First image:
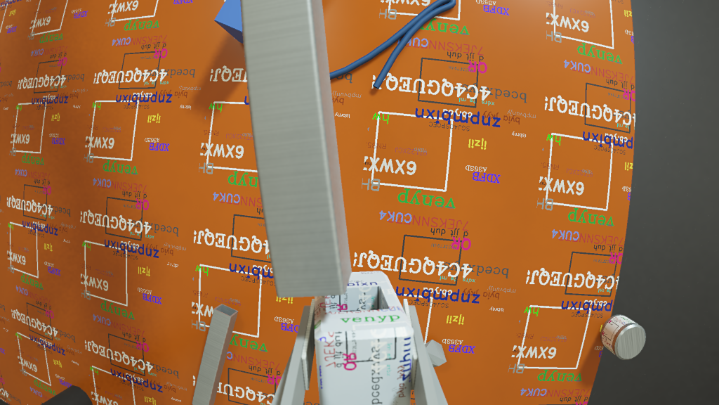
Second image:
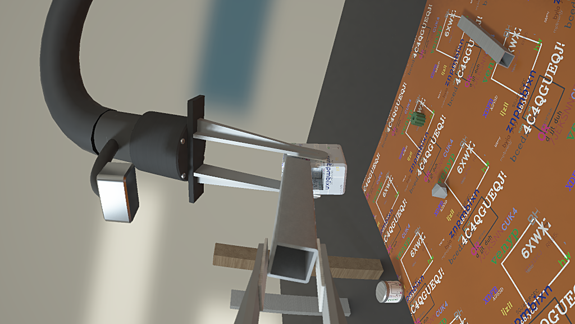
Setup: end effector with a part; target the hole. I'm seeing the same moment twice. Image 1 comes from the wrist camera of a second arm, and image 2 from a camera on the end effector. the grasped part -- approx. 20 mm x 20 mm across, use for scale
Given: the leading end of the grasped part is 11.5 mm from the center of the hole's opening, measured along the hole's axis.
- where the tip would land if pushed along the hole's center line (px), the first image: [317, 317]

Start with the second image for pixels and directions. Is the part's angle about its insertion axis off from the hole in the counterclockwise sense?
No.
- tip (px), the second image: [295, 170]

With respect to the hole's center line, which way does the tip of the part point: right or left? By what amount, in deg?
0°

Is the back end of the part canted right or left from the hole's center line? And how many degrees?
0°
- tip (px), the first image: [316, 283]
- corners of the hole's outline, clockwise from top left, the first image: [324, 289], [380, 286], [389, 309], [326, 312]

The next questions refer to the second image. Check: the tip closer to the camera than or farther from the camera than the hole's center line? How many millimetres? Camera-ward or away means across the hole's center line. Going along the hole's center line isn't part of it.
closer, 13.4 mm

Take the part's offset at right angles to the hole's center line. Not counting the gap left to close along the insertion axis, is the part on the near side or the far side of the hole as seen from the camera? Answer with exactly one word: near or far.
near

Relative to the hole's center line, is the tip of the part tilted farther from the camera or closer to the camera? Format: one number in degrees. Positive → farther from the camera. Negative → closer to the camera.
5
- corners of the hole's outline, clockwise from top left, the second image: [300, 167], [324, 168], [323, 190], [299, 189]
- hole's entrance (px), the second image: [311, 179]
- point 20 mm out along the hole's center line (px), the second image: [312, 190]
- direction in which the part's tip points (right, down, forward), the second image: [0.04, -0.31, 0.95]
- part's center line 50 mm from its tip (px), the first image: [294, 116]
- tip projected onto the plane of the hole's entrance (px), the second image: [296, 164]
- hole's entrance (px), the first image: [355, 298]
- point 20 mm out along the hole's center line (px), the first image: [354, 243]

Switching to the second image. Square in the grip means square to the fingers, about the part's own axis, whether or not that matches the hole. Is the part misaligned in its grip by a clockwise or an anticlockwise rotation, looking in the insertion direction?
Clockwise

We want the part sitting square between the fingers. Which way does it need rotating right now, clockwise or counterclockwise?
It needs rotating counterclockwise, by 12°.

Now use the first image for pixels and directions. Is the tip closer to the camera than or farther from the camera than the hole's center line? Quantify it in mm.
closer, 14.0 mm

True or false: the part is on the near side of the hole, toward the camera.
True

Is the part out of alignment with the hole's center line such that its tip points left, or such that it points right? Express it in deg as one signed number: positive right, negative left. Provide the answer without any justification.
5

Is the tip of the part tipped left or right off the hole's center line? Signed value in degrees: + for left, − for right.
-5
